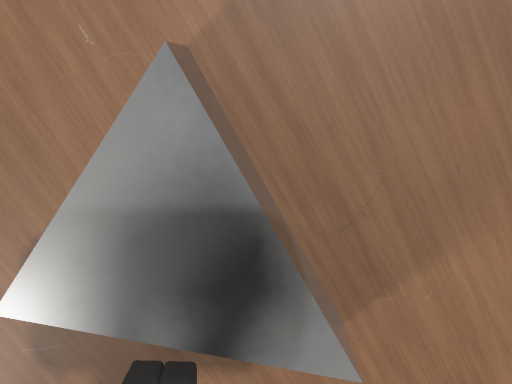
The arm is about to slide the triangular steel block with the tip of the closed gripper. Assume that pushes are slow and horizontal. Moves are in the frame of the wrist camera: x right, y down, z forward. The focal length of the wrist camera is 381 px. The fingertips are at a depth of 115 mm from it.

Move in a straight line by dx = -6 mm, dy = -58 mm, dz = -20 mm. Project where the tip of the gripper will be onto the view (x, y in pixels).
(120, 183)

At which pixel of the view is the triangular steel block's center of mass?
(187, 242)

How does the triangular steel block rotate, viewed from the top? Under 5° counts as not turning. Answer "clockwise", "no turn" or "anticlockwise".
clockwise
